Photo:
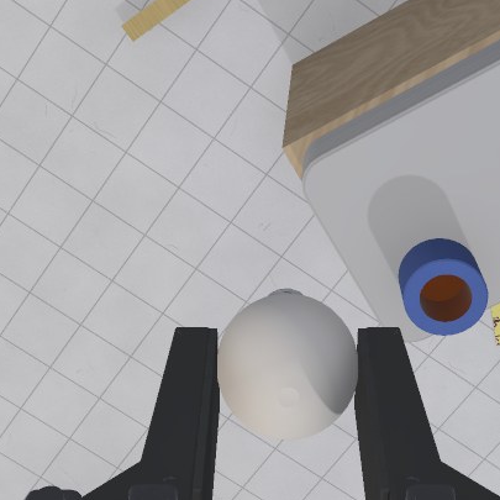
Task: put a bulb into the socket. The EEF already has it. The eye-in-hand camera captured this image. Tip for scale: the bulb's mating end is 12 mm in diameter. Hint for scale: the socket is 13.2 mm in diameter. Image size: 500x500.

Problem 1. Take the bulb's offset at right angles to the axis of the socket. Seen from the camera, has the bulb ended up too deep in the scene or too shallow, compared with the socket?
Too shallow

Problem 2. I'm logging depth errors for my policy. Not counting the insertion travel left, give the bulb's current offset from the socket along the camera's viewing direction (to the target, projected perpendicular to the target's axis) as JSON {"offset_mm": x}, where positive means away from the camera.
{"offset_mm": -14.8}

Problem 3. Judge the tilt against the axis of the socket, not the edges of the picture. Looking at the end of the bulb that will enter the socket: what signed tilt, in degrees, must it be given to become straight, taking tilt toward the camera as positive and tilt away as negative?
5.2°

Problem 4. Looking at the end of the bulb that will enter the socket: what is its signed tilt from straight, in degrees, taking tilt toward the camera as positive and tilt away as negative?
-5.2°

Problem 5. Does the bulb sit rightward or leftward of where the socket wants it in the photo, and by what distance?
Leftward, 37.9 mm

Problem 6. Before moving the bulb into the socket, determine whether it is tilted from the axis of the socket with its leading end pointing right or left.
left

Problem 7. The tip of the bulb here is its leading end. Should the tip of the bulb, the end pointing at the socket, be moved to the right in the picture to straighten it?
Yes

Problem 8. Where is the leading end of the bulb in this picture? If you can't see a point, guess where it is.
[285, 312]

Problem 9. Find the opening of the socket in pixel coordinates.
[445, 298]

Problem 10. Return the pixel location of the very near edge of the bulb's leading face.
[281, 288]

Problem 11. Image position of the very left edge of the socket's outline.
[419, 301]

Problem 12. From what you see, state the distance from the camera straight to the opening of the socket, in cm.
23.0 cm

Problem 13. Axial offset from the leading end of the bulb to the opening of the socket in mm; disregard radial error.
27.1 mm

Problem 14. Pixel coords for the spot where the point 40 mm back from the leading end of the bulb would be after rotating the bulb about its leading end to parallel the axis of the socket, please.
[278, 414]

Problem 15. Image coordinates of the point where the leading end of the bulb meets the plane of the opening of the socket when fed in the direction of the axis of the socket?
[288, 263]
